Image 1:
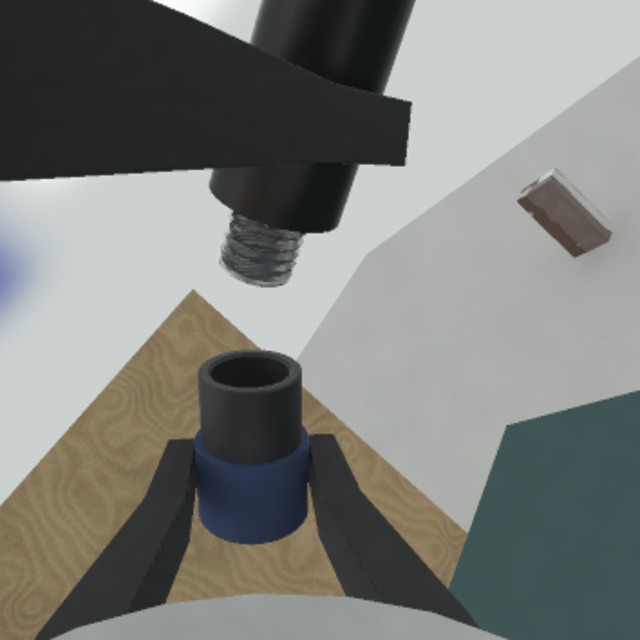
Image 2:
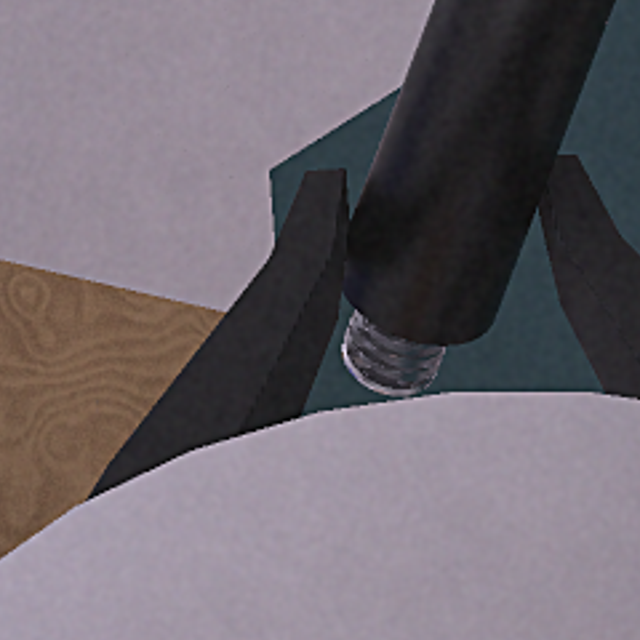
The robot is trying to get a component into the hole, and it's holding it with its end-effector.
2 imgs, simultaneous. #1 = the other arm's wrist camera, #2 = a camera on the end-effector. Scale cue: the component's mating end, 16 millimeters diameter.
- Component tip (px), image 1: (253, 268)
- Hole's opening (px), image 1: (249, 369)
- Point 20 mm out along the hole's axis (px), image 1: (247, 279)
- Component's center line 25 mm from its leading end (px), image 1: (289, 153)
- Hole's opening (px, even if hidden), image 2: (395, 468)
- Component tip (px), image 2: (388, 360)
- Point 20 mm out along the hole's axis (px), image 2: (388, 378)
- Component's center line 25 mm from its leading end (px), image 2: (436, 231)
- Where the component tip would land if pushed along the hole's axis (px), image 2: (395, 458)
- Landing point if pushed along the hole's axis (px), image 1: (256, 366)
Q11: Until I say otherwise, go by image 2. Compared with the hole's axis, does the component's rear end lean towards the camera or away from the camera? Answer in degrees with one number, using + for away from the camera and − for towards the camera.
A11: 2
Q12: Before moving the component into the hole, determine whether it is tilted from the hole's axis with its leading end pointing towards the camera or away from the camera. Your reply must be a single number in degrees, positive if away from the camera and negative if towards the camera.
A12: -2
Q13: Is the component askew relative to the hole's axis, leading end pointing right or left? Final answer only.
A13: Left
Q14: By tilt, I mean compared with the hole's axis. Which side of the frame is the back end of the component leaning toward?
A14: Right
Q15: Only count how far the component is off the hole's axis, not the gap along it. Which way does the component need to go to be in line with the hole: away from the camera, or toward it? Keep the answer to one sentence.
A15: It needs to go toward the camera.
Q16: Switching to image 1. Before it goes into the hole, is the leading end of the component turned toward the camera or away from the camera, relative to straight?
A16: away
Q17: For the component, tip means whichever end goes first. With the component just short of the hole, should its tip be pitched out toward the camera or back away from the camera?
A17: Out toward the camera
